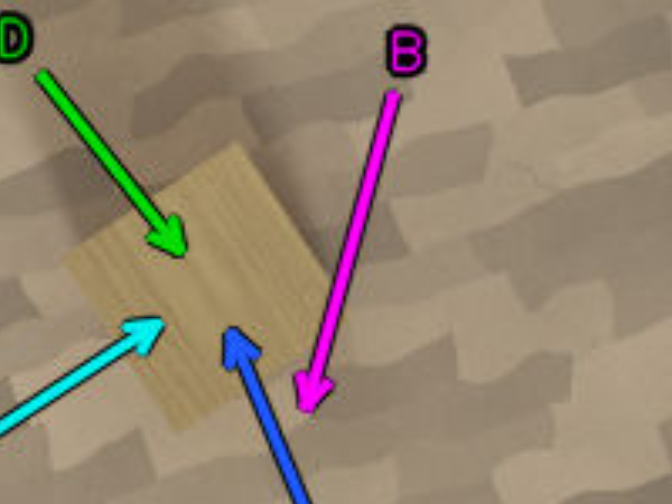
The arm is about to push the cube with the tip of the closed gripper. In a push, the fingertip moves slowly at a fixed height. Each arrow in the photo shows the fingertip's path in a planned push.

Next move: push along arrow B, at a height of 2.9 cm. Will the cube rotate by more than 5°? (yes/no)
yes
